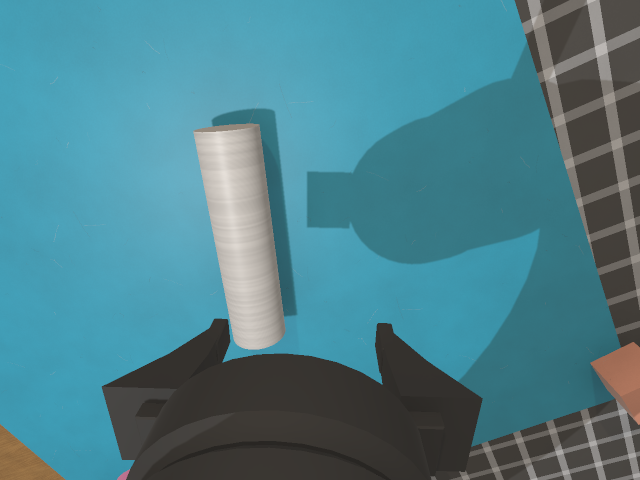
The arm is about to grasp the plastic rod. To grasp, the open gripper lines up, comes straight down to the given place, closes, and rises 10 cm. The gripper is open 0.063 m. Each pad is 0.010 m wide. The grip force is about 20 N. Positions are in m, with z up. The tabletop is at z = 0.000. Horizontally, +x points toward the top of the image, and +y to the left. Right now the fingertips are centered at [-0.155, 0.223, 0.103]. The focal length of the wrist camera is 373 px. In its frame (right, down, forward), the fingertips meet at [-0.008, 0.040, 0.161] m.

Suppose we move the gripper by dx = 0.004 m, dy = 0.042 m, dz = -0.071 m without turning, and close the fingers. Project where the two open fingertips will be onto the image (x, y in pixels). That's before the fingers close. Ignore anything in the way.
[190, 251] and [294, 253]

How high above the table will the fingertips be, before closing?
0.032 m

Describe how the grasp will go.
It slips out of the fingers as they lift.
